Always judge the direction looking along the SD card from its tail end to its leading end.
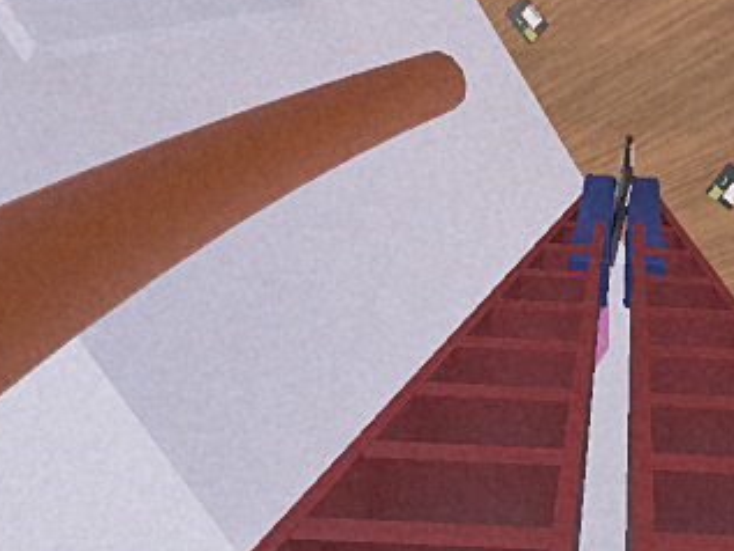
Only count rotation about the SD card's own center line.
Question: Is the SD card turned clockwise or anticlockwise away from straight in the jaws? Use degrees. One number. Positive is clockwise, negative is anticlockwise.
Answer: 8
